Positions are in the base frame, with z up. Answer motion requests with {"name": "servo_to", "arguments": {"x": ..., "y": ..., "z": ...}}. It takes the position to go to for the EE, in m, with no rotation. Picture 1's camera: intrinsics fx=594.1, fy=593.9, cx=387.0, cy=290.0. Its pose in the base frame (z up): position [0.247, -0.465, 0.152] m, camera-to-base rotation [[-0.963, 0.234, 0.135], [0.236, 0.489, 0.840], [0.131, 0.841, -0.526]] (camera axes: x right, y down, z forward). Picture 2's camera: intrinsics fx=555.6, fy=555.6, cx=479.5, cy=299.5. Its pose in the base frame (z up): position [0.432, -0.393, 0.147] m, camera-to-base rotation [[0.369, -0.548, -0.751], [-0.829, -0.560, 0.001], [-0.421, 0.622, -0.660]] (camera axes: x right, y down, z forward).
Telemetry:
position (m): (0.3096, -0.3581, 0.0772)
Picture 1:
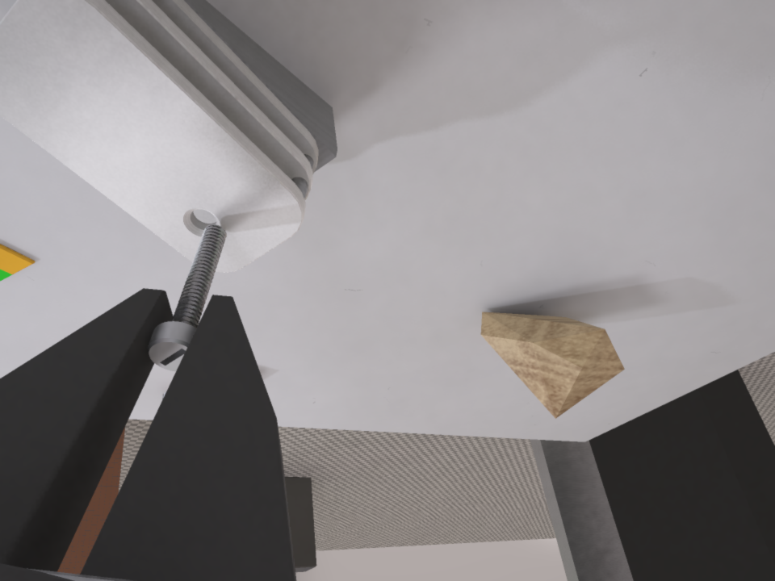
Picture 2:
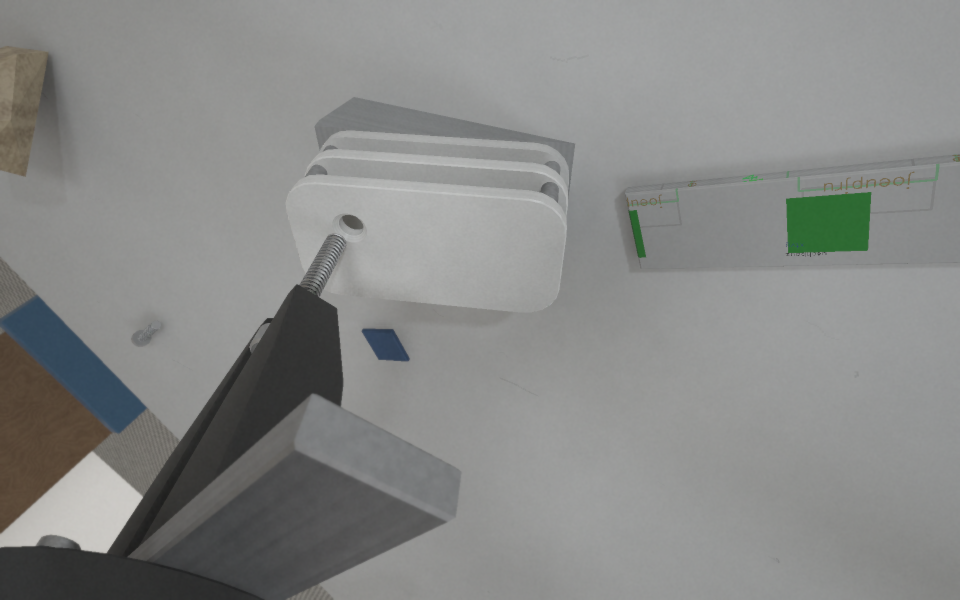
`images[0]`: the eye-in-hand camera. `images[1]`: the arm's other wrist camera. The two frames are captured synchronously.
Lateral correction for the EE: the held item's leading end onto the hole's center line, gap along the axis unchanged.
{"name": "servo_to", "arguments": {"x": 0.3134, "y": -0.3599, "z": 0.0762}}

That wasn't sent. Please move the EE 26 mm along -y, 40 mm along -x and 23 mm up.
{"name": "servo_to", "arguments": {"x": 0.2696, "y": -0.3841, "z": 0.1002}}
